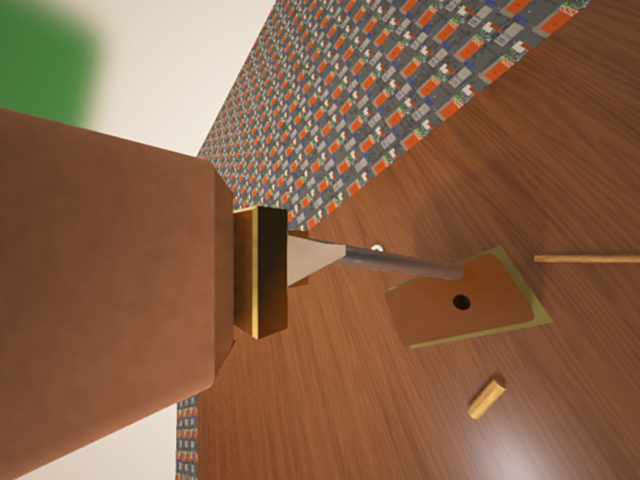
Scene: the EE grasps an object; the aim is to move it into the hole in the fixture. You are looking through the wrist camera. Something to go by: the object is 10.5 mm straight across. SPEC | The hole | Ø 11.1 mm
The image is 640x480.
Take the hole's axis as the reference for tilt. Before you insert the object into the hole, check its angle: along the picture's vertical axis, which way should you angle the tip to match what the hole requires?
Up

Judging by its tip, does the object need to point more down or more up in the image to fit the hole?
up

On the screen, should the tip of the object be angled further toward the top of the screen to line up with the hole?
Yes

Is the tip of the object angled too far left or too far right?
Too far right

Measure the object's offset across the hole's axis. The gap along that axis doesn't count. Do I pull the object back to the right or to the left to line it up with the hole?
left

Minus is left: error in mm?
3 mm

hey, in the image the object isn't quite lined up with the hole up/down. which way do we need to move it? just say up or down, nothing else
down

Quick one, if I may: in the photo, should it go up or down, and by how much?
Down, 21 mm
